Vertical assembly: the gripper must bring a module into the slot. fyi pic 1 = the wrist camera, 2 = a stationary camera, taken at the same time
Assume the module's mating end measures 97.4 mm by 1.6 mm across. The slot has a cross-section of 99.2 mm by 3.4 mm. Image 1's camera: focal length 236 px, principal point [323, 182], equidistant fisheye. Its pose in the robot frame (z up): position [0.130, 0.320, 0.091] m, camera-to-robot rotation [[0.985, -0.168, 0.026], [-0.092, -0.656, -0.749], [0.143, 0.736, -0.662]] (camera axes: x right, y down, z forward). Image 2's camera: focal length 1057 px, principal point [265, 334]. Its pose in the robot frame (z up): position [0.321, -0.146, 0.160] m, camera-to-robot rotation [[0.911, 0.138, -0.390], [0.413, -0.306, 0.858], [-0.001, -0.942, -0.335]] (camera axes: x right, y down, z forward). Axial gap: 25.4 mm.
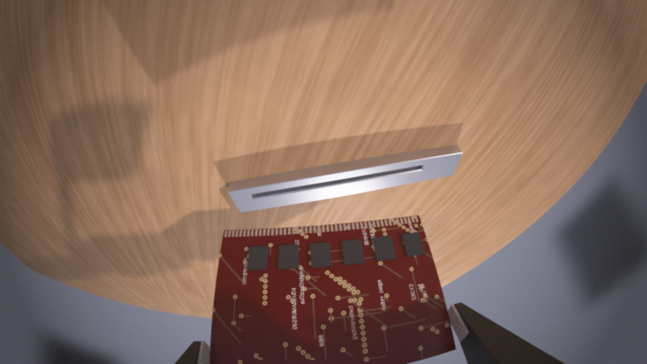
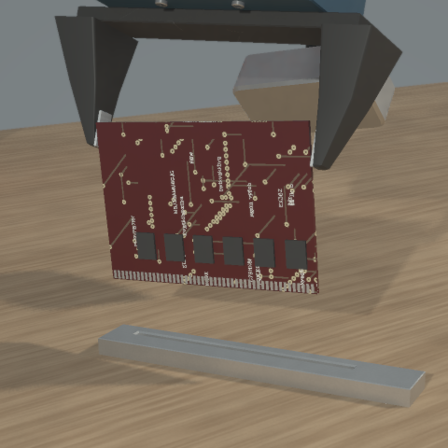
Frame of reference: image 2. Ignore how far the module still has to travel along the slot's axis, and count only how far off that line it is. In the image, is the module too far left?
Yes
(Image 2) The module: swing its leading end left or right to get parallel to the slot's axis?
Left
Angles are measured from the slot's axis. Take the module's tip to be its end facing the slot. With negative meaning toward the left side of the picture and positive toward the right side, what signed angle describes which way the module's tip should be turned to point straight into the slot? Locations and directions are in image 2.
-4°
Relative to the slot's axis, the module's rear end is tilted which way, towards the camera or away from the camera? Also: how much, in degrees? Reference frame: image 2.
2 deg away
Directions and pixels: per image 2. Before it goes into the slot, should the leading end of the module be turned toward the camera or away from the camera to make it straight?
away
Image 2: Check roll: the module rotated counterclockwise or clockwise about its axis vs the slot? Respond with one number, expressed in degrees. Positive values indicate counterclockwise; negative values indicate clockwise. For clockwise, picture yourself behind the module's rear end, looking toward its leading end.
-3
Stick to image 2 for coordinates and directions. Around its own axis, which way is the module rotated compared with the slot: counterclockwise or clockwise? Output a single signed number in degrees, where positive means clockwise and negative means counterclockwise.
+3
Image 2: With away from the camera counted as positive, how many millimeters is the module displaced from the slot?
6.7 mm
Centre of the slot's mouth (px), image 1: [339, 182]
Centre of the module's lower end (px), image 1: [321, 225]
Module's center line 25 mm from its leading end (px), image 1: [325, 275]
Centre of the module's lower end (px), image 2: [211, 285]
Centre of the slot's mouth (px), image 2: [240, 349]
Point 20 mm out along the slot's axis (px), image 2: [240, 303]
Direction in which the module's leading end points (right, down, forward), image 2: [0.07, 0.95, 0.30]
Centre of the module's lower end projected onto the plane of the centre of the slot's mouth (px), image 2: [212, 343]
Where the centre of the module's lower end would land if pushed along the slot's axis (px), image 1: [315, 185]
